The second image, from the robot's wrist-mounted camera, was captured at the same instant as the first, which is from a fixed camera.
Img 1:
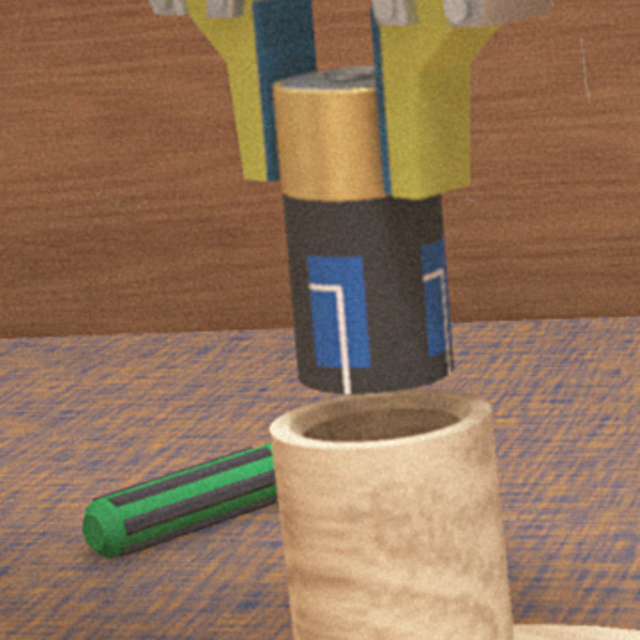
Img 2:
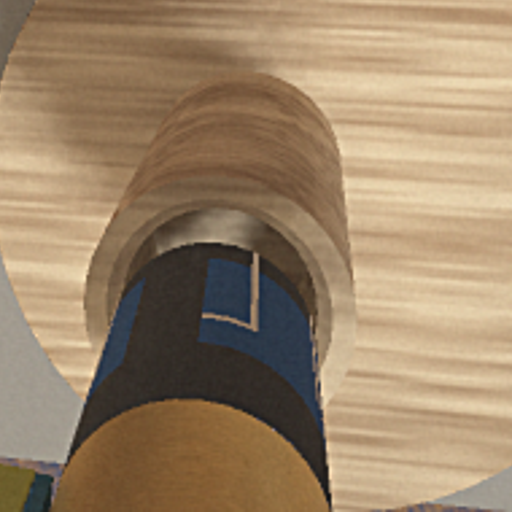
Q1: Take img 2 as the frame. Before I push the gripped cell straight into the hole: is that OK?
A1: Not yet. Swing the gripped cell's rear end 2.6° left, pivoting on its leading end. Then slide it straight in.
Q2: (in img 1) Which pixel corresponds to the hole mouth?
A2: (380, 417)
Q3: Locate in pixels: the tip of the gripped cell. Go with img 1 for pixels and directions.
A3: (375, 373)
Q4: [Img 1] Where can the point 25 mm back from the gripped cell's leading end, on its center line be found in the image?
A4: (364, 227)
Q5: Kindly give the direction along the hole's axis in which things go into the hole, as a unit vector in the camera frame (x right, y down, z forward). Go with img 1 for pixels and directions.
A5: [0.11, 0.98, 0.13]
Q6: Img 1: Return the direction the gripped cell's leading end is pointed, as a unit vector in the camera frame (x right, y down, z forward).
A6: [0.09, 0.98, 0.17]
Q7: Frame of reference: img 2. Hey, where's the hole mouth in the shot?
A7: (217, 312)
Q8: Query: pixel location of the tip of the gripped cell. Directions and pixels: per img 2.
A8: (212, 342)
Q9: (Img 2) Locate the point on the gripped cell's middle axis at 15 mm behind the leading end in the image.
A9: (204, 417)
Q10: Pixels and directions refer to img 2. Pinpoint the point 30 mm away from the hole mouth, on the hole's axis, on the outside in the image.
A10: (188, 462)
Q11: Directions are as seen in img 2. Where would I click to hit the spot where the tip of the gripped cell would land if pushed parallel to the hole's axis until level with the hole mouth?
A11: (218, 311)
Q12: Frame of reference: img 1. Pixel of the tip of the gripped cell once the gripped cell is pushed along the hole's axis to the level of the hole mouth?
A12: (380, 417)
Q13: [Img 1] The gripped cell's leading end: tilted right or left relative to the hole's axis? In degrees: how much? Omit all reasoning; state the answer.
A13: 1.5° left
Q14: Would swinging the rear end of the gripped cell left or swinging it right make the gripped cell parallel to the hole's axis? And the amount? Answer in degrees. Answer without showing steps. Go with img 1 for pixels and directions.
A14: 1.5° left
